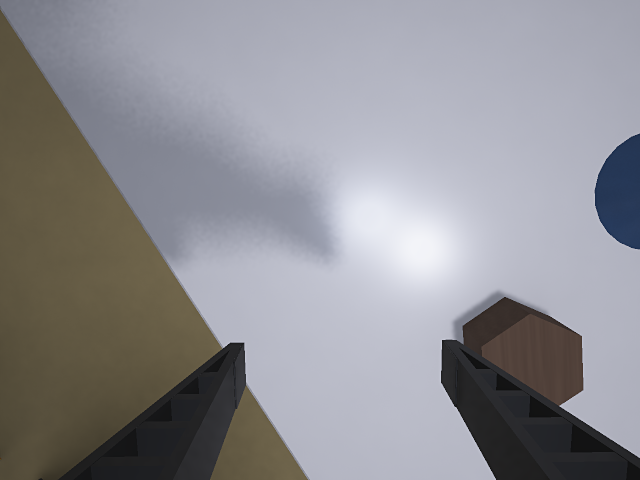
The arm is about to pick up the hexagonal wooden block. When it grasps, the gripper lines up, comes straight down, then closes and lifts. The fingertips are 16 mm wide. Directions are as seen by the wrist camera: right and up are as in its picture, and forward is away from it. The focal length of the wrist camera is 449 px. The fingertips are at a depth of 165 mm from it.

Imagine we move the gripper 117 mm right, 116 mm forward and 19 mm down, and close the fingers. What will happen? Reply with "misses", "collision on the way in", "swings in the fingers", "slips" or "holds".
holds

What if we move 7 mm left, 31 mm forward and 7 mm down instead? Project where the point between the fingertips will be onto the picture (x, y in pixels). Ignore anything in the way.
(323, 358)
